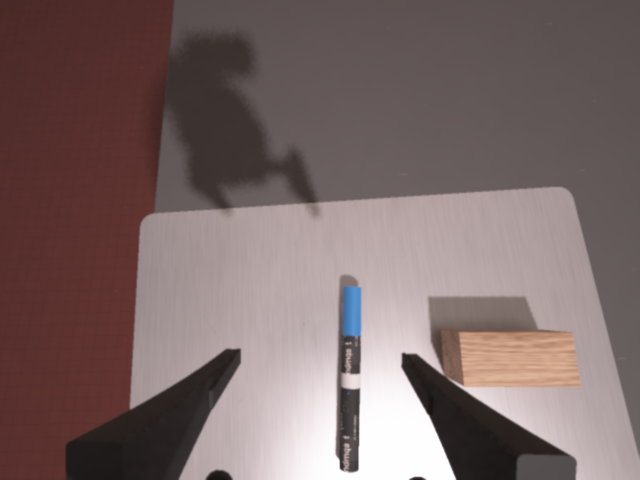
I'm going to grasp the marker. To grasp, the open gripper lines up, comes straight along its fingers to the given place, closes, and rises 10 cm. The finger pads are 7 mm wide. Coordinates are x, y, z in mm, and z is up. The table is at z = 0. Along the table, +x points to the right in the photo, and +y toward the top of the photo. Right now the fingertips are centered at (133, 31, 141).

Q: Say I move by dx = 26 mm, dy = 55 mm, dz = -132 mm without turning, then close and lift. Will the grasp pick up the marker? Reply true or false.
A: false

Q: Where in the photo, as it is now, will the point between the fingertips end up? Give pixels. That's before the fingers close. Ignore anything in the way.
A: (350, 269)

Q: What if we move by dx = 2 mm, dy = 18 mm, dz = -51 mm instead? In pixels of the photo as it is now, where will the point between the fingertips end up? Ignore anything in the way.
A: (324, 314)

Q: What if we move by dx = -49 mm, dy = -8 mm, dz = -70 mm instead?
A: (245, 354)

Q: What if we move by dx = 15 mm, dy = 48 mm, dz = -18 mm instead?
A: (350, 255)
